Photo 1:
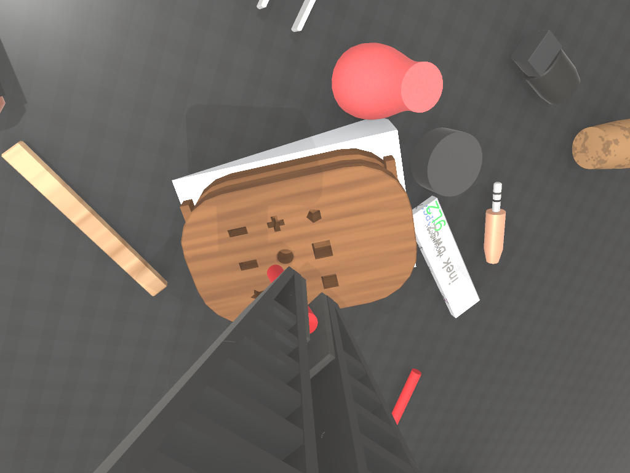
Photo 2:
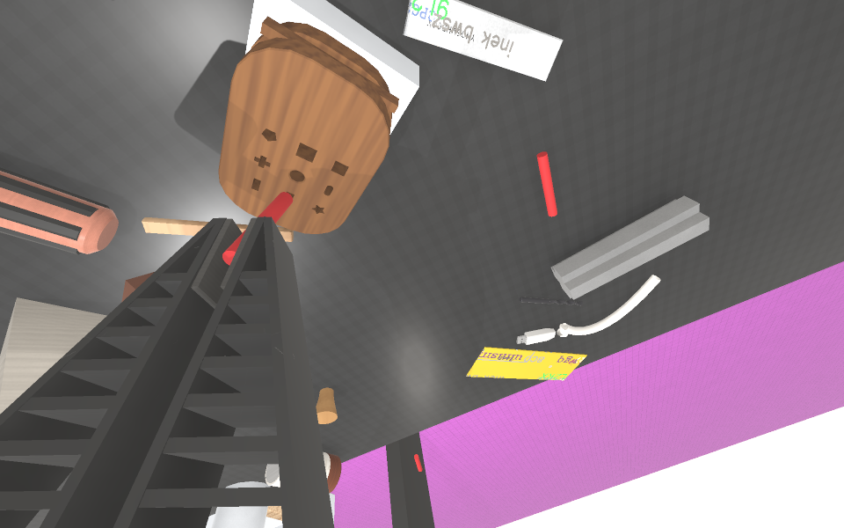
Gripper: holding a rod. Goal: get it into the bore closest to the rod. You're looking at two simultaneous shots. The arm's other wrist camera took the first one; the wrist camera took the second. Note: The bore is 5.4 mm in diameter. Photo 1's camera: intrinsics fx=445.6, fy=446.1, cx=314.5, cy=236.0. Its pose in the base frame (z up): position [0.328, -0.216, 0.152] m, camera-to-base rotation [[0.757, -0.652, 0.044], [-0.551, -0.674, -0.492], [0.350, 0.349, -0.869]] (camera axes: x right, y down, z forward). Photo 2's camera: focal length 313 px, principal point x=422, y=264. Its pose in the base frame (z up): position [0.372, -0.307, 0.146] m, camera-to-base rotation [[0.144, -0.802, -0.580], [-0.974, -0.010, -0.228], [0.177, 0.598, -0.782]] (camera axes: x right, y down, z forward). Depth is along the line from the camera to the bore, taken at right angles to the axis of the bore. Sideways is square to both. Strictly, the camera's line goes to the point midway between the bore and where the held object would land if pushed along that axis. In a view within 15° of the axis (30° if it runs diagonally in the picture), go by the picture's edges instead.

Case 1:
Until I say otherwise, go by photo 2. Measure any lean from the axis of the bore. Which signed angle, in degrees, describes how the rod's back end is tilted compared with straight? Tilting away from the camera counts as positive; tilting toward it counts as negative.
-16°

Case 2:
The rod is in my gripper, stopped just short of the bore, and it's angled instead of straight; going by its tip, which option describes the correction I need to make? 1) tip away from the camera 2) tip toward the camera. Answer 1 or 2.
2

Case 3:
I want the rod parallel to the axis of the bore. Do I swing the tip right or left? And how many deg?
10° left

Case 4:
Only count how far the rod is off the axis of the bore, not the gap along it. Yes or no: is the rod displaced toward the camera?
No

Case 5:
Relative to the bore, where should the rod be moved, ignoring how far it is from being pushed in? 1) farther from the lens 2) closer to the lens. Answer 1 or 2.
2
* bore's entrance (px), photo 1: x=285, y=257
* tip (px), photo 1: x=275, y=272
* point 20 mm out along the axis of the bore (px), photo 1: x=283, y=290
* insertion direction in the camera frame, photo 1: [-0.03, -0.44, 0.90]
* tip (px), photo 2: x=285, y=198
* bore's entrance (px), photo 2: x=296, y=176
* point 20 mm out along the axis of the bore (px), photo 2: x=283, y=214
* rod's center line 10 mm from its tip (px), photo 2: x=275, y=210
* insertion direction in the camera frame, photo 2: [0.00, -0.81, 0.59]
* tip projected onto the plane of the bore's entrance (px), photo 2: x=292, y=180
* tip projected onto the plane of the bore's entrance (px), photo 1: x=276, y=256
